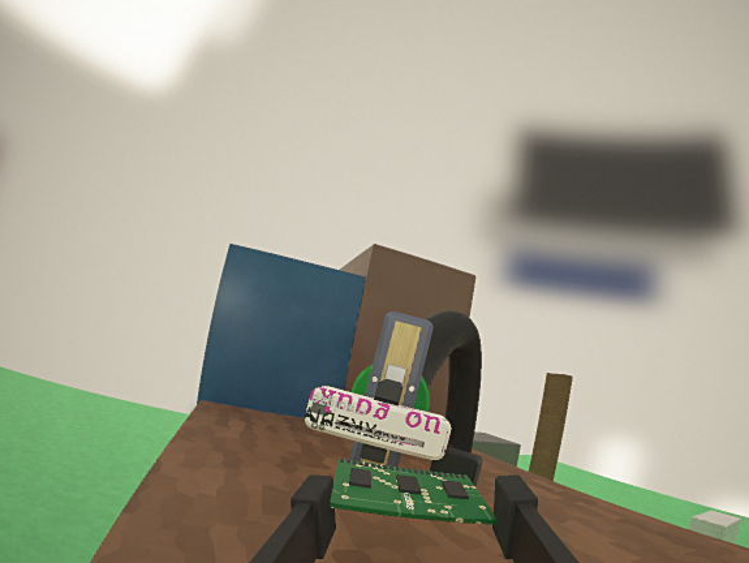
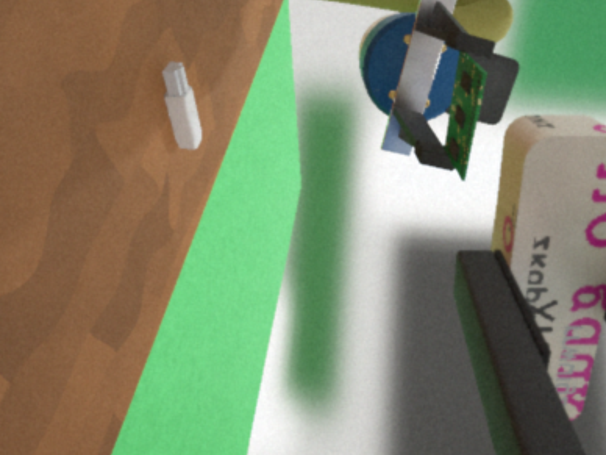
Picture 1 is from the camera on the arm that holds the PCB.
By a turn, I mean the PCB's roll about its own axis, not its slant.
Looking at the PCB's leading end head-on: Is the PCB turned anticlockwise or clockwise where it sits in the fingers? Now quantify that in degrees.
10° anticlockwise
